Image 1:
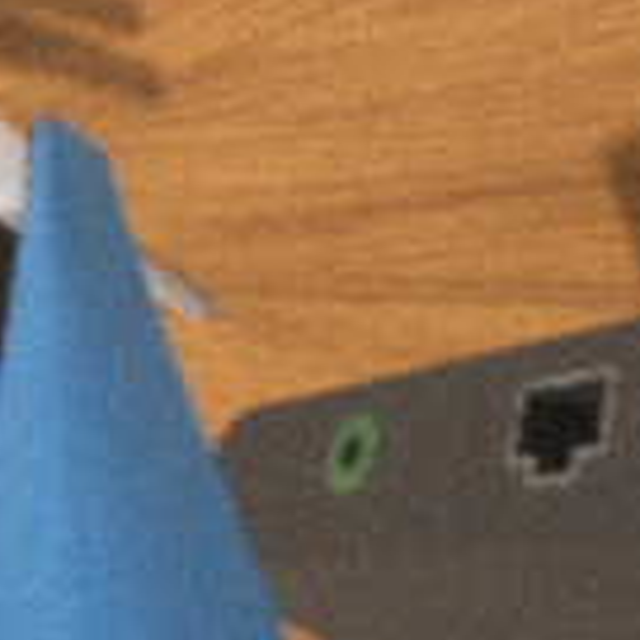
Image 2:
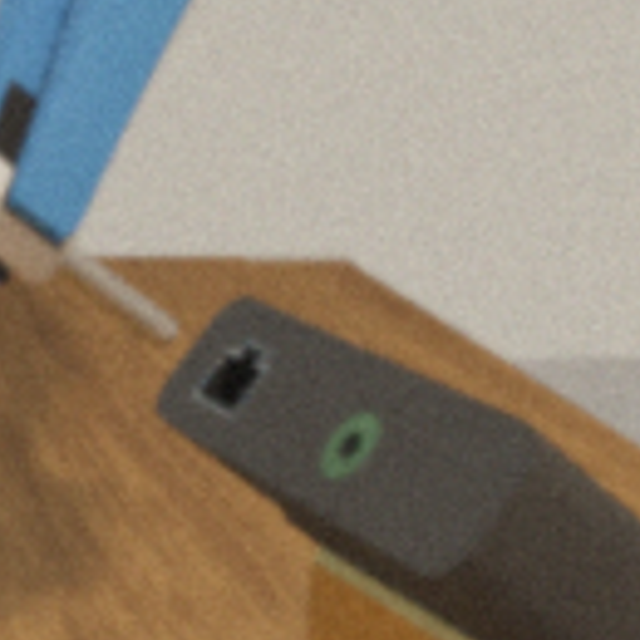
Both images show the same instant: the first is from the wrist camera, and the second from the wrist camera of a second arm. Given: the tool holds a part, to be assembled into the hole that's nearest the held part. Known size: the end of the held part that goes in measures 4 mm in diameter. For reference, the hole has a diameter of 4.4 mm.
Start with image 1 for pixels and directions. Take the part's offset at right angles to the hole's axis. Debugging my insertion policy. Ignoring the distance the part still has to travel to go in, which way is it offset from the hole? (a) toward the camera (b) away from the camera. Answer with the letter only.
a
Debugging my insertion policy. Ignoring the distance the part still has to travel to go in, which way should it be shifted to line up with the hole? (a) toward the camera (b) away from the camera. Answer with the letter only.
b
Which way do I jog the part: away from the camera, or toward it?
away
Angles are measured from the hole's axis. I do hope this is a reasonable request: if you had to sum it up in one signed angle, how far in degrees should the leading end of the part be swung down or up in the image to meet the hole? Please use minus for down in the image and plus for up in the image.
+2°
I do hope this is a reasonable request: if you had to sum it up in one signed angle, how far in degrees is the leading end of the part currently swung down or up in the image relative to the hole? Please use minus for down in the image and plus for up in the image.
-2°
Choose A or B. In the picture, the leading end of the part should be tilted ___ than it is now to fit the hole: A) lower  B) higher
B
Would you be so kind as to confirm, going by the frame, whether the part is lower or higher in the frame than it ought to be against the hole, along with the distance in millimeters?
Higher, 5 mm
